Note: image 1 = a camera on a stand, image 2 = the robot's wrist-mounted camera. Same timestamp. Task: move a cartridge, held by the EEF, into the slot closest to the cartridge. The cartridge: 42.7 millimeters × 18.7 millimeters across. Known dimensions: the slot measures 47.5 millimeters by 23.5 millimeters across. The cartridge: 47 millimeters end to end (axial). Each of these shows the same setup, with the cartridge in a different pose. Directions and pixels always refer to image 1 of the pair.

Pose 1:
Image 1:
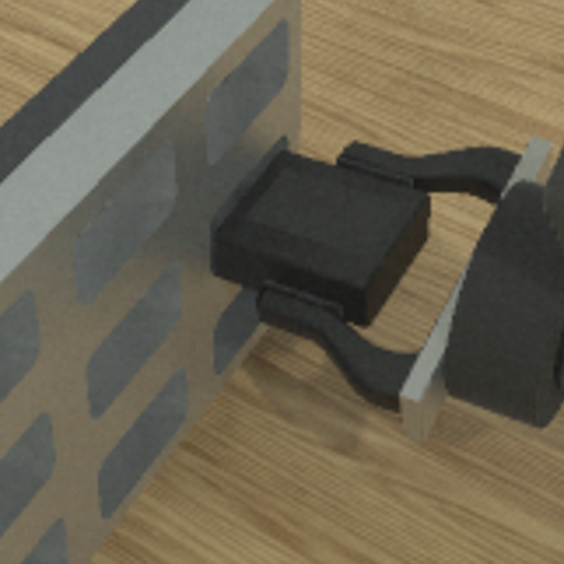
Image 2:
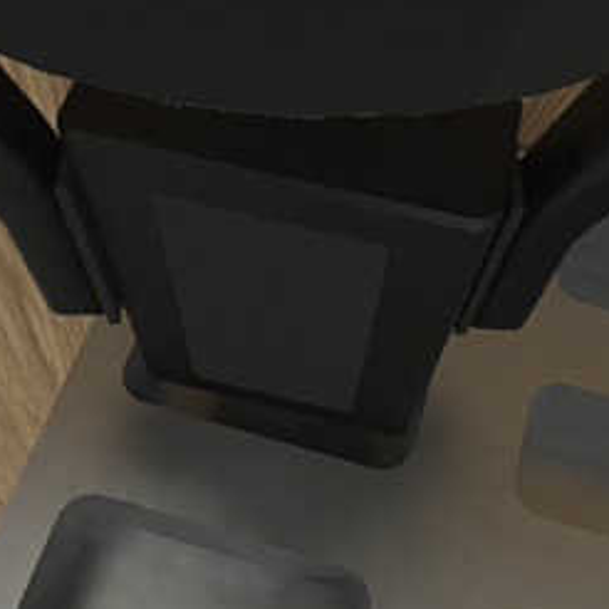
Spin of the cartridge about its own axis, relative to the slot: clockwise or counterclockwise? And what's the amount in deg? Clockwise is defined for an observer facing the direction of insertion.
3° counterclockwise
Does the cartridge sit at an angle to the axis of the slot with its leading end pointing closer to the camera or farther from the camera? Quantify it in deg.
0°
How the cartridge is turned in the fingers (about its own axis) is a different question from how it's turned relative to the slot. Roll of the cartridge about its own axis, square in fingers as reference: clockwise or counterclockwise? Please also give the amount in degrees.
13° clockwise
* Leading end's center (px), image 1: (250, 212)
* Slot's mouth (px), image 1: (250, 204)

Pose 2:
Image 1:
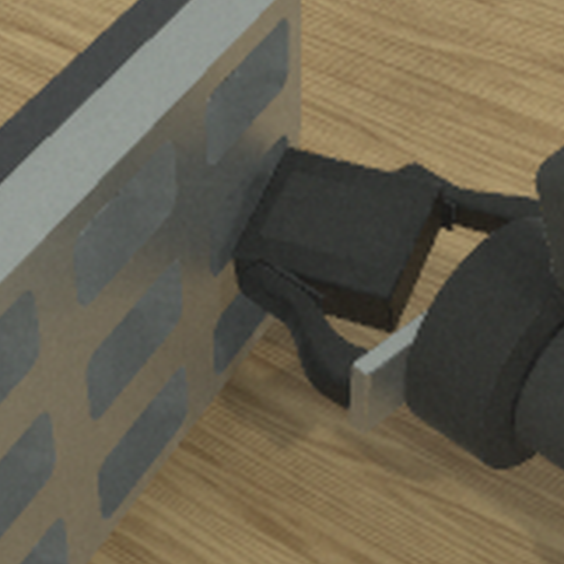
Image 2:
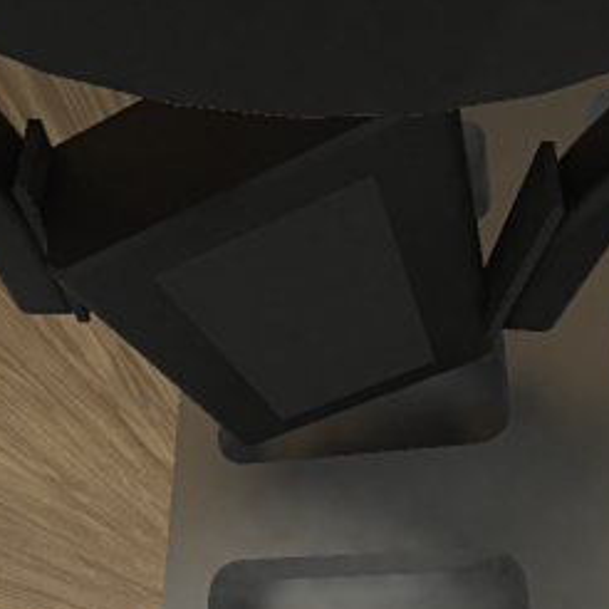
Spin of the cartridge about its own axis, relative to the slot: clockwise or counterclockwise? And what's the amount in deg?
14° counterclockwise
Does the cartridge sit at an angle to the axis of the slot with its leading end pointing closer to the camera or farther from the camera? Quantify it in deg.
3° closer
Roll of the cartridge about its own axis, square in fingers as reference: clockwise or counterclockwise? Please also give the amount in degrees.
15° counterclockwise
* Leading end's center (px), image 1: (263, 217)
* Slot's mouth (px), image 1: (250, 204)

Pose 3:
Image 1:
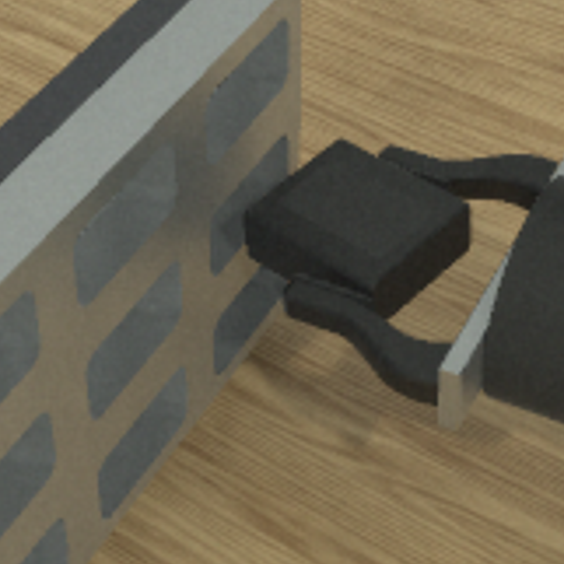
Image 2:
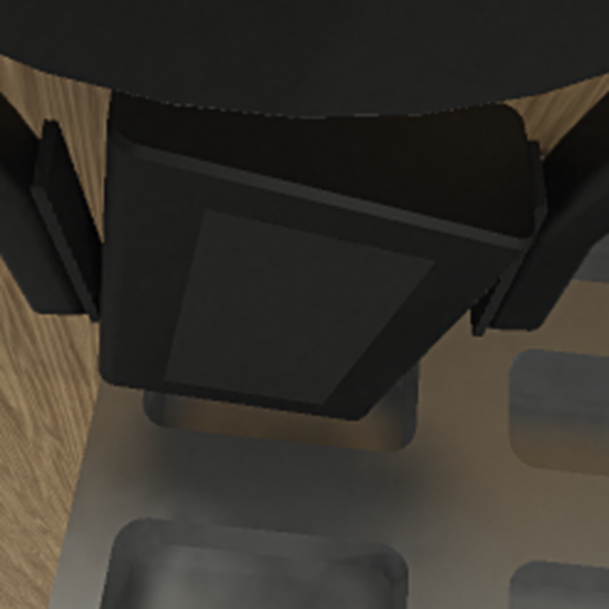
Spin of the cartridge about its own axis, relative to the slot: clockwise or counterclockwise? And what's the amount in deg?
5° counterclockwise
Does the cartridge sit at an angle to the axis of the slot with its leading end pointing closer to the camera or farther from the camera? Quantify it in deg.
12° farther
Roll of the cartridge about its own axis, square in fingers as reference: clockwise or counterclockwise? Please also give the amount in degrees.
0°
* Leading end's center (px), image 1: (294, 196)
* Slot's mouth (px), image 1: (250, 204)
